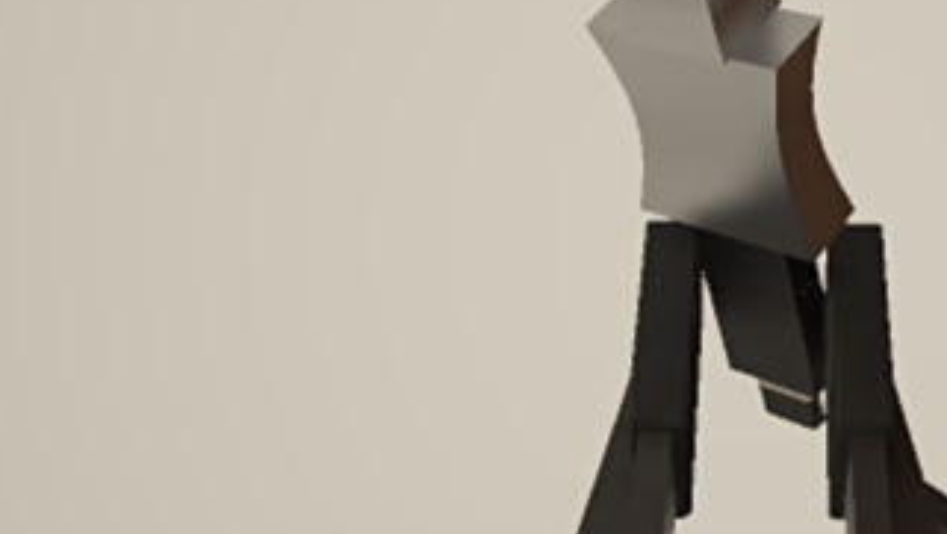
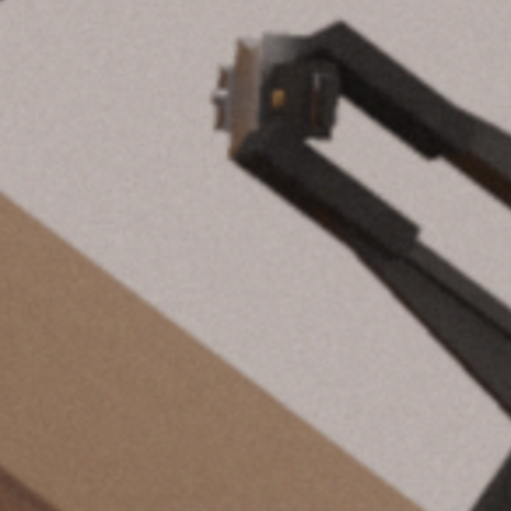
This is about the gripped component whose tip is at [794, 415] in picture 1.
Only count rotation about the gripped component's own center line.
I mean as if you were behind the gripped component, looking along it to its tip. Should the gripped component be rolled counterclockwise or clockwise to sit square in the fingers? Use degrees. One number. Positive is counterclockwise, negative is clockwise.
31

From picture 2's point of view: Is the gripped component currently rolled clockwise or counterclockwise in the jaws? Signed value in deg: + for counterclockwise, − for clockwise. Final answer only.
31

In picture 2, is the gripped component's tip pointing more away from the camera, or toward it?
Toward

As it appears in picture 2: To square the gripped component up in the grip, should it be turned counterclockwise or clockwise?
Clockwise

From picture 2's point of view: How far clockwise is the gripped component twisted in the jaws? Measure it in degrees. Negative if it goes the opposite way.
-31
